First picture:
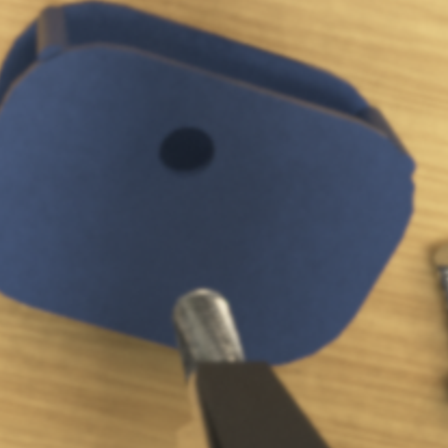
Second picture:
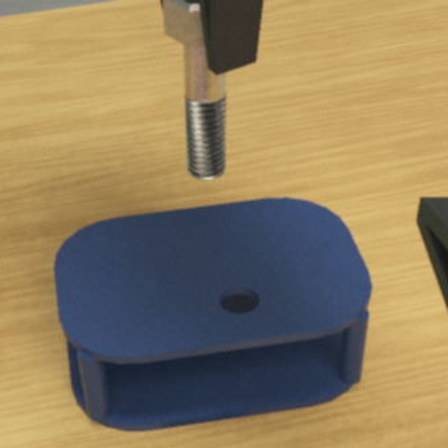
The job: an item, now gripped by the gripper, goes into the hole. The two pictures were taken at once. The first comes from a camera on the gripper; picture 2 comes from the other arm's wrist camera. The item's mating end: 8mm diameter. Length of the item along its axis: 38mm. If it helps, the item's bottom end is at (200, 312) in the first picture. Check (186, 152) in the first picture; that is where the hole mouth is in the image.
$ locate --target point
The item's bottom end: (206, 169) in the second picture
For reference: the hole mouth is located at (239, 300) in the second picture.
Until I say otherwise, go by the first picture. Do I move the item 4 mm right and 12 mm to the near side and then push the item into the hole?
Yes. It's already straight, so go ahead.
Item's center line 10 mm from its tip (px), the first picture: (210, 352)
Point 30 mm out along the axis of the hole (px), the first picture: (213, 250)
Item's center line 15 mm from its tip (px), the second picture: (205, 103)
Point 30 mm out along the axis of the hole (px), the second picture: (239, 180)
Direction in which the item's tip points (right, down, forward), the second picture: [0.03, 0.70, 0.71]
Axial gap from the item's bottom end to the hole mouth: 25 mm
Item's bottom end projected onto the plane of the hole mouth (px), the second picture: (209, 266)
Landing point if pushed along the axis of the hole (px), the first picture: (180, 226)

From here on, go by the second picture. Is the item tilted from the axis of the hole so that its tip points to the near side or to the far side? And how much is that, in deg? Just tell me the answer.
Far side, 1.3 deg
